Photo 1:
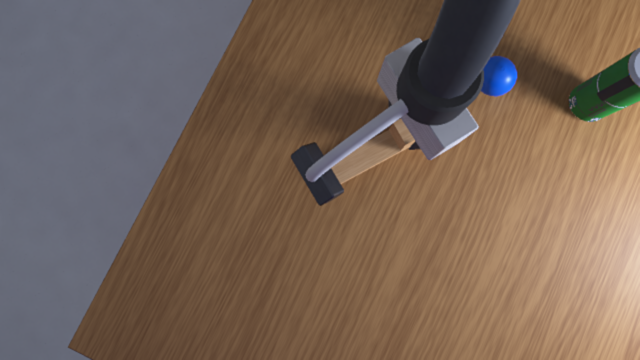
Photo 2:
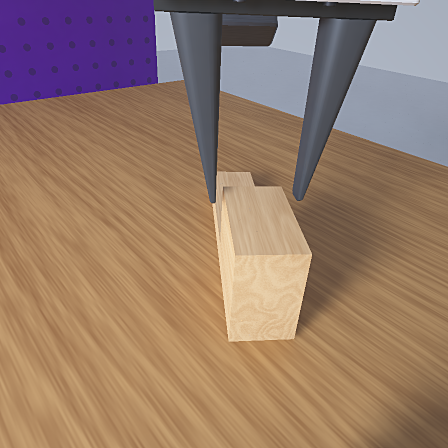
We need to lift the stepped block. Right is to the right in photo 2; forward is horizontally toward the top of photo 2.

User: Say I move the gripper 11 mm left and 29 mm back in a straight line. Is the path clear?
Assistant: No
